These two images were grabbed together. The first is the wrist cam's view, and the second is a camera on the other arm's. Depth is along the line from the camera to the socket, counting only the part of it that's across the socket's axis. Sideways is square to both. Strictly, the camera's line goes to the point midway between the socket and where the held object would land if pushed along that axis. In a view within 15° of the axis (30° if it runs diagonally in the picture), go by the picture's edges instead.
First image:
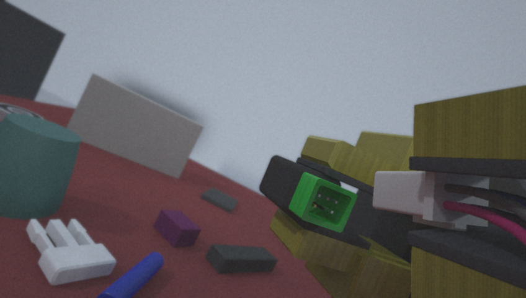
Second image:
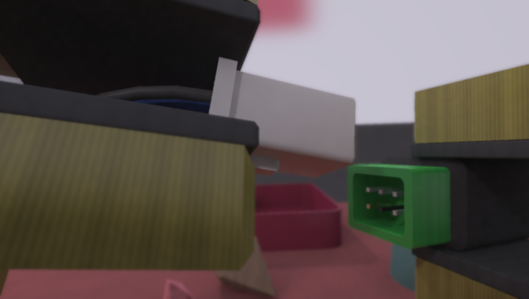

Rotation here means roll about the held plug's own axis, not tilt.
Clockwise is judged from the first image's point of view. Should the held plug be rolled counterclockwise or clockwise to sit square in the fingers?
Counterclockwise

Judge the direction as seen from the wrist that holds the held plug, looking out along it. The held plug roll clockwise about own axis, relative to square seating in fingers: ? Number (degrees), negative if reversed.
7.7

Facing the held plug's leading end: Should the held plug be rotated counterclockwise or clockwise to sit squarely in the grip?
Clockwise
